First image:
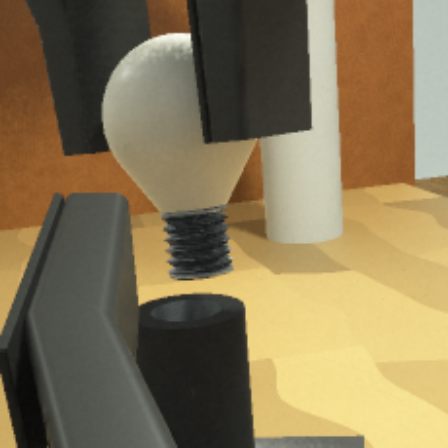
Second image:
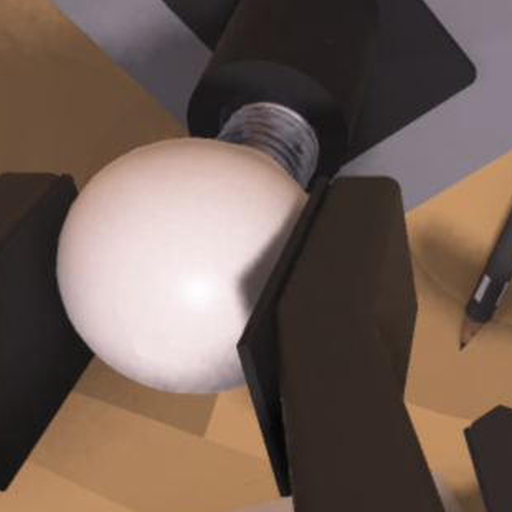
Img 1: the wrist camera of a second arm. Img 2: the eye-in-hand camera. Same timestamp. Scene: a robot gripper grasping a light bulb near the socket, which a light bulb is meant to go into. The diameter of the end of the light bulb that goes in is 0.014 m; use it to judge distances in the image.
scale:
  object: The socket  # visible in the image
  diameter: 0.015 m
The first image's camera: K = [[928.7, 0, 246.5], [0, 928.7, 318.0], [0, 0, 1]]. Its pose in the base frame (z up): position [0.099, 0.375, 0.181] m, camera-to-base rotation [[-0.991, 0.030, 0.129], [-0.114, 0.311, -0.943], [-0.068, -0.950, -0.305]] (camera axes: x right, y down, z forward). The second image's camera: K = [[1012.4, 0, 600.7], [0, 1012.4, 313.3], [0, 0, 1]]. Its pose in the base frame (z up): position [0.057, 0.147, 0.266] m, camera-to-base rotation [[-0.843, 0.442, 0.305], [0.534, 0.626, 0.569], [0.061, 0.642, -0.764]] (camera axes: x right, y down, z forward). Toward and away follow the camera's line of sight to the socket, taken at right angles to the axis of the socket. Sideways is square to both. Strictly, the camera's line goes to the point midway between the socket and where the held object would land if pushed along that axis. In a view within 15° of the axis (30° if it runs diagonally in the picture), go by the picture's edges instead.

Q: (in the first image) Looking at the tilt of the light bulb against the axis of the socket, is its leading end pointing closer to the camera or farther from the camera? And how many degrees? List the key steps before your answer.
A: If it were straight, the light bulb would be seen about 75° from end-on
It's seen about 80° from end-on
Its tail end leans 80 - 75 = 5° farther from the camera, so its leading end points closer to the camera
Final answer: 5 degrees closer
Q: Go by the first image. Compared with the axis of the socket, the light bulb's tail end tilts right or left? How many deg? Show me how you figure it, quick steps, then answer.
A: Leading end at [201, 273]
30 mm back along its center line: [183, 127]
If it were straight, that would be at [189, 127]
The difference has a component of 5.9 px left
At about 5.03 px/mm, that's 5.9 / 5.03 = 1.2 mm
Its tail end leans asin(1.2 / 30) = 2° that way, so its leading end points right
Final answer: 2 degrees left
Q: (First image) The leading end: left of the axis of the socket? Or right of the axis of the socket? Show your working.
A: Leading end at [201, 273], socket at [186, 310]
Gap along the axis ≈ 7.6 mm
Pushed straight in, it lands at [204, 308]
Its miss has a component of 18.0 px right
Scale that way ≈ 4.77 px/mm
Offset = 18.0 / 4.77 = 3.8 mm
Final answer: right
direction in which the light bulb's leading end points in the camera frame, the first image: [0.11, 0.97, 0.22]
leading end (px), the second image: [274, 142]
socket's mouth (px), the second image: [268, 132]
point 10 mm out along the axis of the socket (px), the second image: [255, 166]
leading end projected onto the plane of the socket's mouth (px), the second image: [283, 117]
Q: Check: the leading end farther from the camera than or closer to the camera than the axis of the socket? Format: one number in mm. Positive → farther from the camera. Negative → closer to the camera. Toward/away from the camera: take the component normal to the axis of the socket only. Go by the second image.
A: -3.6
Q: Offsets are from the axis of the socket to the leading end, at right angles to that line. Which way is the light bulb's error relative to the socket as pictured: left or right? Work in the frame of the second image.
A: Right
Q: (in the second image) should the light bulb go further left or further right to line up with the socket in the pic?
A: further left
